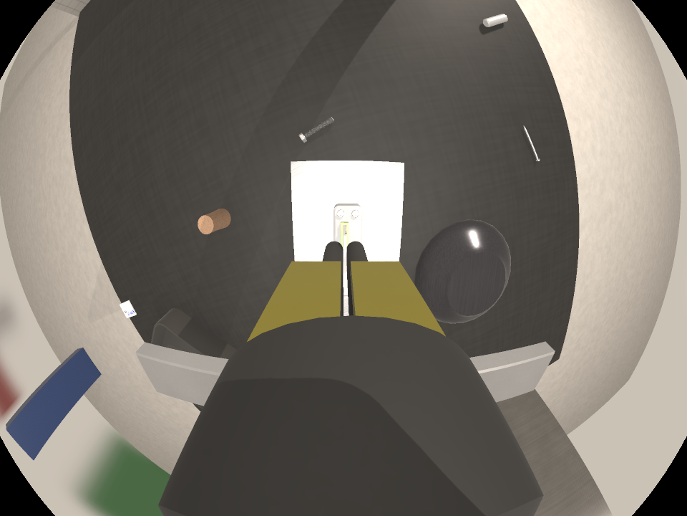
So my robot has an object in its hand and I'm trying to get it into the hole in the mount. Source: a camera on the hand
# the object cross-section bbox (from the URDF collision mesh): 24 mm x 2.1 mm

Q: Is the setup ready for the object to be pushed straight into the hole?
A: Yes. It's lined up and straight, so guide it straight in.
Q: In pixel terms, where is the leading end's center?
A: (344, 241)
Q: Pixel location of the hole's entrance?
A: (344, 241)
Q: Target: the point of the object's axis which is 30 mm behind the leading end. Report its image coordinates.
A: (344, 254)
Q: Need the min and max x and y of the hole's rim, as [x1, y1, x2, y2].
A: [342, 225, 346, 257]
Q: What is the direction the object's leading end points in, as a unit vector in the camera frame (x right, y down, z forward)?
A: [0.00, -0.32, 0.95]
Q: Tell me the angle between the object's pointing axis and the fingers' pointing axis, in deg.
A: 0°
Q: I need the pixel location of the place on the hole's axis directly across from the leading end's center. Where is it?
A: (344, 241)
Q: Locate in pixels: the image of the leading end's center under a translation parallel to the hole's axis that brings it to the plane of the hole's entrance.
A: (344, 241)
